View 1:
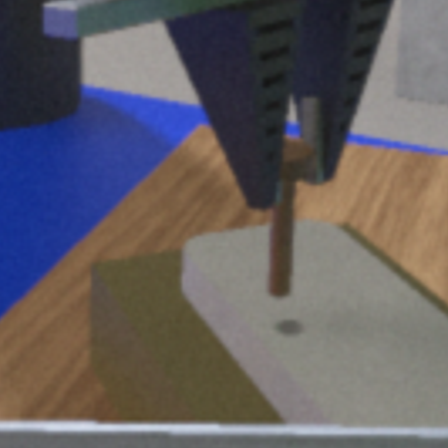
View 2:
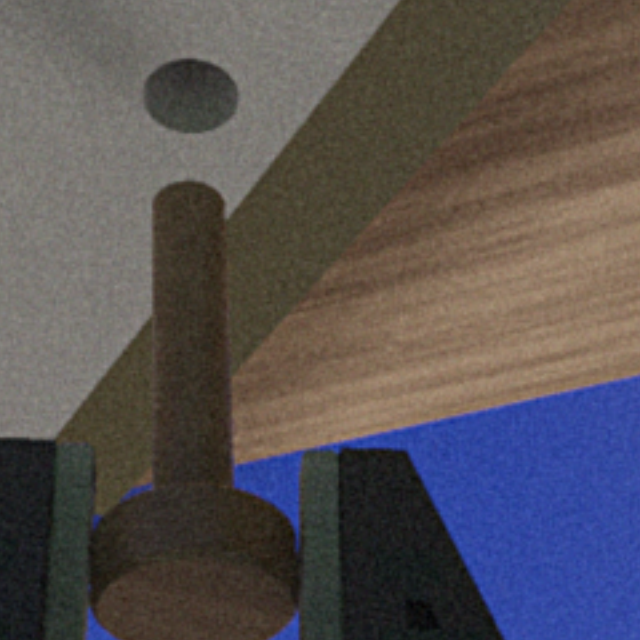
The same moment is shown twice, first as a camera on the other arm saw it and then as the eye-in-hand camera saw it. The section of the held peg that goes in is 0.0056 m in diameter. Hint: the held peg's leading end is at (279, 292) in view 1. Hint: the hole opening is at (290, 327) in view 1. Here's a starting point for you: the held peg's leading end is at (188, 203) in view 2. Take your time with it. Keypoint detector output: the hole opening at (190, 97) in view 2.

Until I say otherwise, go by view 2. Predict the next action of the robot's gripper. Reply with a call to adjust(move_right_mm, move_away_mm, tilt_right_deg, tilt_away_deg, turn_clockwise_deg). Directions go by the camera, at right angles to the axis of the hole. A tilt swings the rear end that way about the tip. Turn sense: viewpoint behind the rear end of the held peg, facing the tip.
adjust(-0.1, -3.7, -2, 1, 0)
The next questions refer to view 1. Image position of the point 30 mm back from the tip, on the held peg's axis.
(284, 172)
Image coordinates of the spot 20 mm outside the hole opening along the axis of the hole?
(294, 247)
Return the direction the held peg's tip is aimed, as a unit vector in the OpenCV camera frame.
[-0.04, 0.98, 0.20]
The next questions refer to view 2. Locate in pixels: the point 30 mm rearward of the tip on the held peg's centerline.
(194, 534)
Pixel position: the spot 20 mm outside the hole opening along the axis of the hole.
(183, 298)
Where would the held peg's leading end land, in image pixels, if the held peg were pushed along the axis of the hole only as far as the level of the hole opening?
(190, 132)
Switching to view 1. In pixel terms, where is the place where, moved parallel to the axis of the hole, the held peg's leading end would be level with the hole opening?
(278, 322)
